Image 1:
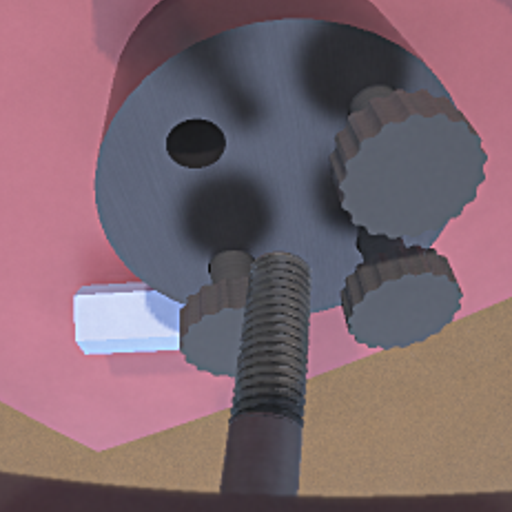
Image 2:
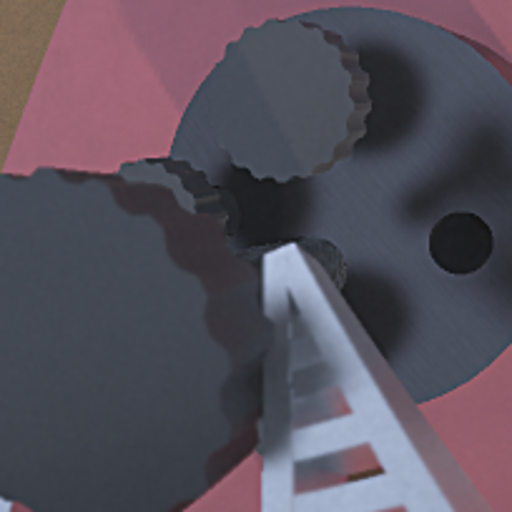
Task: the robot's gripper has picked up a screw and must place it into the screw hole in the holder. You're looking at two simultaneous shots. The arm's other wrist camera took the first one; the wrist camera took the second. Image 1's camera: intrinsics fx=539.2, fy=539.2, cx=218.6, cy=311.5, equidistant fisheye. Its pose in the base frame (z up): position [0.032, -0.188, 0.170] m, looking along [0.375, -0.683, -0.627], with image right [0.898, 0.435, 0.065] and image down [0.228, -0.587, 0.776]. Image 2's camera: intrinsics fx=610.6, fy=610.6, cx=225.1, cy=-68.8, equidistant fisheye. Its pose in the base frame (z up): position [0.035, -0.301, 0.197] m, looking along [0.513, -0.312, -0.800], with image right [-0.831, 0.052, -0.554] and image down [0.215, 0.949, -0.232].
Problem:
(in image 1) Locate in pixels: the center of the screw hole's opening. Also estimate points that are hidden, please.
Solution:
(195, 144)

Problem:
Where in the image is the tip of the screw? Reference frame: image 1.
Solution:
(280, 271)

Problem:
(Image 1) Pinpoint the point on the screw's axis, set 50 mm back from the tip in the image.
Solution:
(262, 458)

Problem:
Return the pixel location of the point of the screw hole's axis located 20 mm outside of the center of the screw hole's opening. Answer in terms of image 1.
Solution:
(198, 186)

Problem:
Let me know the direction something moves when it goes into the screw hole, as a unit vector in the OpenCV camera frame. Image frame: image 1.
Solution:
[-0.06, -0.78, 0.63]

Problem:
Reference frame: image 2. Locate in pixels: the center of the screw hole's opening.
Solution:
(460, 243)

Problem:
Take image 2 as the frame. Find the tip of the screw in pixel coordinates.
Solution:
(311, 270)

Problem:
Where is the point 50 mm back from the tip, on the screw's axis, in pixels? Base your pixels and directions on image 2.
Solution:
(208, 311)

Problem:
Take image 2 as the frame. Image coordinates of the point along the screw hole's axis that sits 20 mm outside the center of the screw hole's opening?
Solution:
(441, 263)

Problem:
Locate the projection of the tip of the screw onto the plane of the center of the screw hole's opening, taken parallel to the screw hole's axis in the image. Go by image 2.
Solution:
(374, 234)

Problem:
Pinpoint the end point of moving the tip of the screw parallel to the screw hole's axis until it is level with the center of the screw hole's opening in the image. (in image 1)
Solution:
(262, 178)

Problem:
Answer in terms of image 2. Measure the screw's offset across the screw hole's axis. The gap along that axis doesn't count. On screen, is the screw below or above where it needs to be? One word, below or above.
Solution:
above

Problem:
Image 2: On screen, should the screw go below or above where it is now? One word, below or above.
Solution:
below

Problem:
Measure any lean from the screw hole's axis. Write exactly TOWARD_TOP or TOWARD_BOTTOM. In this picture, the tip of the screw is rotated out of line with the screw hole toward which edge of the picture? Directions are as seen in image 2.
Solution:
TOWARD_BOTTOM

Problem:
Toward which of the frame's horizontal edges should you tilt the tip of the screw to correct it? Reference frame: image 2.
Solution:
Toward the top edge

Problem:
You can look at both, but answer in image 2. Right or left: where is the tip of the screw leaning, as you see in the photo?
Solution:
left

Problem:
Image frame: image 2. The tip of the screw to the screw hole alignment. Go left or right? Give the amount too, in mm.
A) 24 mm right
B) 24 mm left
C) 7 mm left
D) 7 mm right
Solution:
A

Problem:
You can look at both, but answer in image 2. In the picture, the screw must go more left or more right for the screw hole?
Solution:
More right

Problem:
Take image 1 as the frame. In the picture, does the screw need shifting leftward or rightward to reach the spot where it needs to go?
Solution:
It needs shifting leftward.

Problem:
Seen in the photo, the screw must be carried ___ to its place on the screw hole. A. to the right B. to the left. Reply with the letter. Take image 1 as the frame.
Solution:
B
